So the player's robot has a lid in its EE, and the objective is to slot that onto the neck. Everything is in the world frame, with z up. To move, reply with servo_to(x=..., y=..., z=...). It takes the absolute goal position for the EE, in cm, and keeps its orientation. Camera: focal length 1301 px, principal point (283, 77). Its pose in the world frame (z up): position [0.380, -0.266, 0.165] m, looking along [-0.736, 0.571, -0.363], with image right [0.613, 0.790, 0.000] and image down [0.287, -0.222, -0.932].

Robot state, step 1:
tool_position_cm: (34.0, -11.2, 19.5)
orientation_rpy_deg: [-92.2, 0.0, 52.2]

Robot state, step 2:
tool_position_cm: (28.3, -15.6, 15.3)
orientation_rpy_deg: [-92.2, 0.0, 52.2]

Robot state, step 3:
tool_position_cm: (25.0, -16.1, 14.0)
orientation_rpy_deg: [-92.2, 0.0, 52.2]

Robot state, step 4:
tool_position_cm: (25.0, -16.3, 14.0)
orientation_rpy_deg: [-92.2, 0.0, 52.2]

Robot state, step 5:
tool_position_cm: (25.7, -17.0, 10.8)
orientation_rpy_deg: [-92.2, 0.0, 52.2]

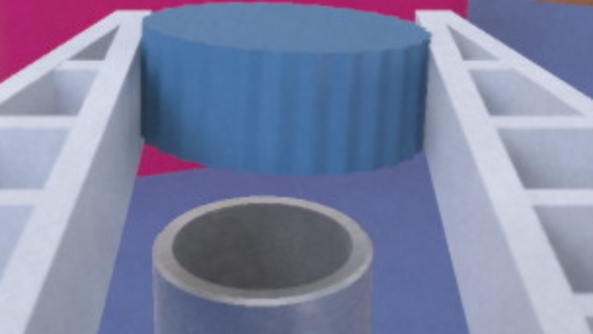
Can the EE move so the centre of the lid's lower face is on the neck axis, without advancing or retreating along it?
servo_to(x=25.7, y=-17.3, z=10.8)
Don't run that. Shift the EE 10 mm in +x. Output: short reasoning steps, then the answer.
Now at (25.7, -17.0, 10.8)
Move by (1.0, 0.0, 0.0)
x: 25.7 + 1.0 = 26.7
y: -17.0 + 0.0 = -17.0
z: 10.8 + 0.0 = 10.8
Answer: servo_to(x=26.7, y=-17.0, z=10.8)
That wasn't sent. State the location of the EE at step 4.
(25.0, -16.3, 14.0)
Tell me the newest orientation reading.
[-92.2, 0.0, 52.2]
